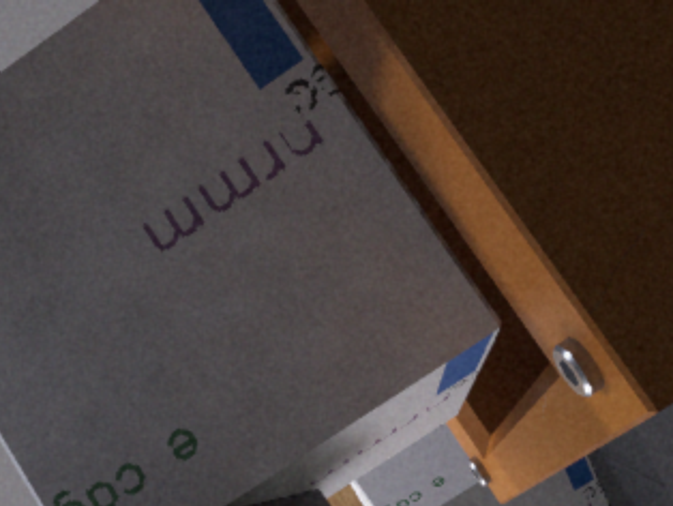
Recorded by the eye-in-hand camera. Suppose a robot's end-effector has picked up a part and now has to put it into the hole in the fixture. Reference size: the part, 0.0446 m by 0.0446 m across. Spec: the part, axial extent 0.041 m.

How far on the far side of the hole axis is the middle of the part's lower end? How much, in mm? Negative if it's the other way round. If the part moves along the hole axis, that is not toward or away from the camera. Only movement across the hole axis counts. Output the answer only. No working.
-0.8

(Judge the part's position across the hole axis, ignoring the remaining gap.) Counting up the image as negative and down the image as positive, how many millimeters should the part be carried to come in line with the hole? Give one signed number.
+1.1 mm

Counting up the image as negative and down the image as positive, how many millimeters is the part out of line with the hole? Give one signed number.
-1.1 mm

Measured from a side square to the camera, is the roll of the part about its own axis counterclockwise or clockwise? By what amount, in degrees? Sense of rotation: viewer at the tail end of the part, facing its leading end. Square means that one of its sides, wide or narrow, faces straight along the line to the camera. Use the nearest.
18 deg counterclockwise

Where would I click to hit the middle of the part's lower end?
[360, 206]

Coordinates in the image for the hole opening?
[366, 215]

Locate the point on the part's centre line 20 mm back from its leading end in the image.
[204, 312]

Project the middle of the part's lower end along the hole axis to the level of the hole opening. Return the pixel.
[361, 206]
